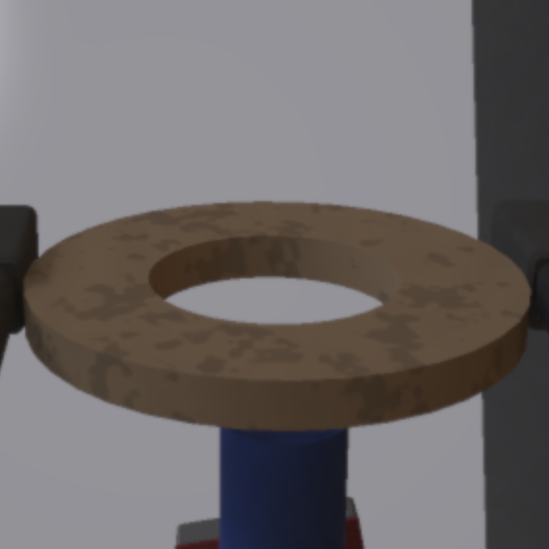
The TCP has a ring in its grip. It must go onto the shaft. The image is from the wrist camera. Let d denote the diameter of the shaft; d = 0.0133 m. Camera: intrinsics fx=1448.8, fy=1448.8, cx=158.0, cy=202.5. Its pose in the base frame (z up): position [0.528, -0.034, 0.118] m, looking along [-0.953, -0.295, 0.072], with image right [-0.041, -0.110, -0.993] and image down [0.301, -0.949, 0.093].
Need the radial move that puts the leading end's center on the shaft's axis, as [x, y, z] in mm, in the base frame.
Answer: [-4.2, -0.1, -1.4]
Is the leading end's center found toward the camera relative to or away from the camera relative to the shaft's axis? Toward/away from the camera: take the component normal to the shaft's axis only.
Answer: toward
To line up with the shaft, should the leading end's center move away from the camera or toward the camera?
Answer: away
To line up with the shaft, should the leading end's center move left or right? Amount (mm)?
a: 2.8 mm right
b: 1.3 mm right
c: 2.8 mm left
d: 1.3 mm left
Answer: b
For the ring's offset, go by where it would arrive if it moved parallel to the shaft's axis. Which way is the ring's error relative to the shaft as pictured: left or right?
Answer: Left
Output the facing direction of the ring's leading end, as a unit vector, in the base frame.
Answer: [0.00, -1.00, 0.10]
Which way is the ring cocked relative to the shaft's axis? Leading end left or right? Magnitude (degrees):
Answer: 0°
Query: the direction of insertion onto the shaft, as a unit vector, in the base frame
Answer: [0.00, -0.99, 0.10]
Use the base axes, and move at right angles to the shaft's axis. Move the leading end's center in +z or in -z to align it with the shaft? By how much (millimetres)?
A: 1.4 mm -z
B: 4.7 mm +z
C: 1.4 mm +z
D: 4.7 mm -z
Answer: A
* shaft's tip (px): (284, 414)
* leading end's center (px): (273, 320)
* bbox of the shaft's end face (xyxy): [219, 387, 349, 444]
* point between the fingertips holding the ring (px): (264, 237)
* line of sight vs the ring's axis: 68°
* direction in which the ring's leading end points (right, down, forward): [0.01, 0.95, 0.30]
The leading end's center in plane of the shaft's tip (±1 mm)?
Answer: no
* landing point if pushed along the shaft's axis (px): (271, 433)
